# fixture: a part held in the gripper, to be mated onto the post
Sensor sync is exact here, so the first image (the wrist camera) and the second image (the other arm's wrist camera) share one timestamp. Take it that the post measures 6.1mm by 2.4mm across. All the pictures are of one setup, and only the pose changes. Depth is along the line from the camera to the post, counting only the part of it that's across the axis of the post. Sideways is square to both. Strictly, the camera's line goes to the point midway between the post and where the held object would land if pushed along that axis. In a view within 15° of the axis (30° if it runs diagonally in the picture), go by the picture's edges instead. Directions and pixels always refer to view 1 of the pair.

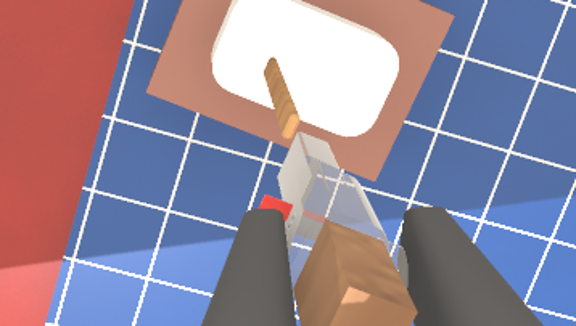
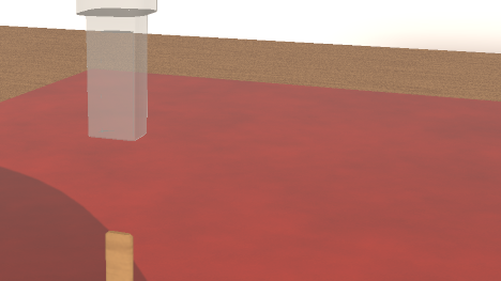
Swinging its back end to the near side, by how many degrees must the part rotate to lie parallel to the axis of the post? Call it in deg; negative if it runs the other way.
0
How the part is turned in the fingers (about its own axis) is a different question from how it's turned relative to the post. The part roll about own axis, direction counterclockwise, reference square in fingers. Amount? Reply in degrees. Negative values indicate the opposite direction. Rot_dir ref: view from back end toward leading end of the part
-23
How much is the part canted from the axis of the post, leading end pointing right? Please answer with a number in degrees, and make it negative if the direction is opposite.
0
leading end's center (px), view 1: (302, 159)
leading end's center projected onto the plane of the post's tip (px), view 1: (291, 128)

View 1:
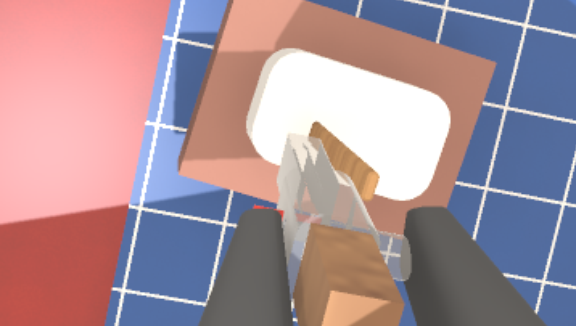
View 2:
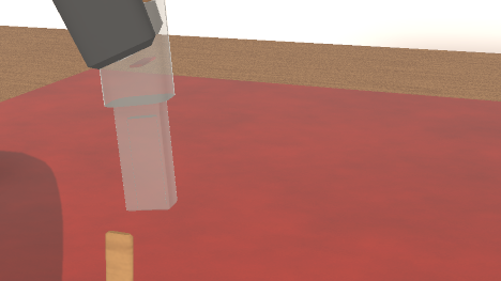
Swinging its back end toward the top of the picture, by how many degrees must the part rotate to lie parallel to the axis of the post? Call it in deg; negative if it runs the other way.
7
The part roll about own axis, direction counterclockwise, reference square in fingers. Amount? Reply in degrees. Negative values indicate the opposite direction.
-12
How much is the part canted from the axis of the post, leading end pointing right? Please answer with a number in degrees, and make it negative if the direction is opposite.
3
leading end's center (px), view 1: (298, 160)
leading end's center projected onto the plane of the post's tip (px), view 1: (297, 159)

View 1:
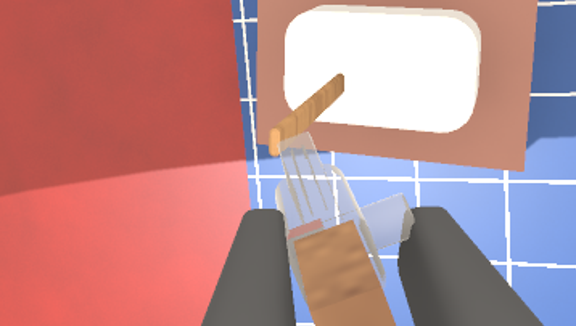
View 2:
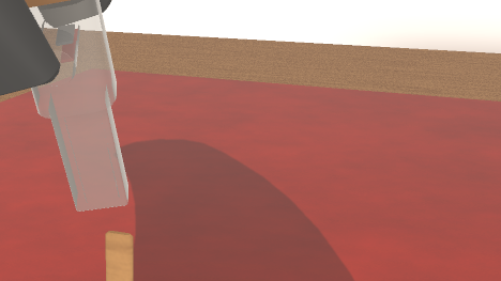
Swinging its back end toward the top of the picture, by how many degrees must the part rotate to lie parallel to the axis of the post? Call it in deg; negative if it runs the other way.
1
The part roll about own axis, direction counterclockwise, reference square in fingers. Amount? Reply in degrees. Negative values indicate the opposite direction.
21
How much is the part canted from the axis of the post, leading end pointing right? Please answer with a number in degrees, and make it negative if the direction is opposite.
-22
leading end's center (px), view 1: (301, 159)
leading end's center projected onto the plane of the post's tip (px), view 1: (315, 145)

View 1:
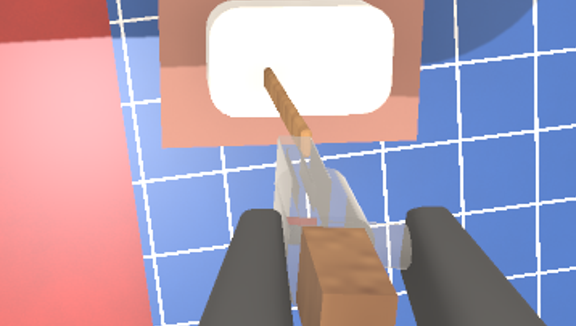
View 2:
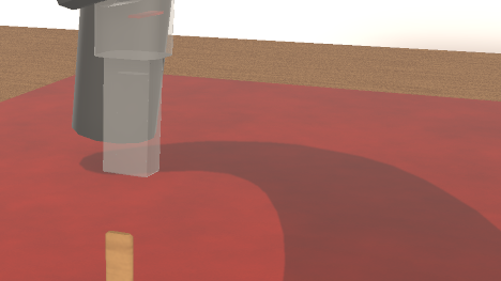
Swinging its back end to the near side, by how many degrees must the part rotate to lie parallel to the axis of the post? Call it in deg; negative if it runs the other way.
-1
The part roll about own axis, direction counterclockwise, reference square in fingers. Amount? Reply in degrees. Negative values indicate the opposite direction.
-4
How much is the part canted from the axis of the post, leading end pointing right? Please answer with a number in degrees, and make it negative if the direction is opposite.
2
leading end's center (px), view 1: (292, 161)
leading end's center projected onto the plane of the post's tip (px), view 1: (283, 142)

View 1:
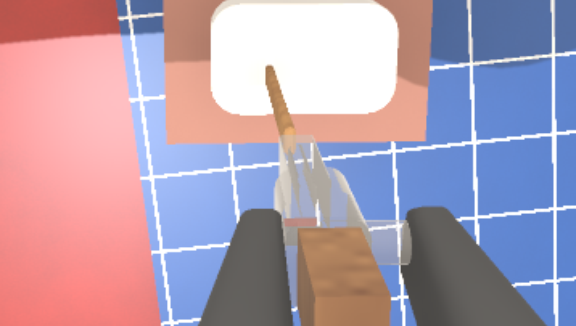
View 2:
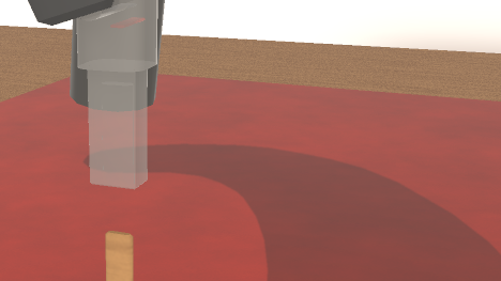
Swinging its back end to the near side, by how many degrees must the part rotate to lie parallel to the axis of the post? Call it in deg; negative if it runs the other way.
0
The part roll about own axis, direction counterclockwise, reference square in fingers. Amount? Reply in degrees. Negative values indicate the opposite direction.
0
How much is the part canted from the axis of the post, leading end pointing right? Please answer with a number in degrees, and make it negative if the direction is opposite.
0
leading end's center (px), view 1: (295, 160)
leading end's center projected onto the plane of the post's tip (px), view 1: (290, 142)
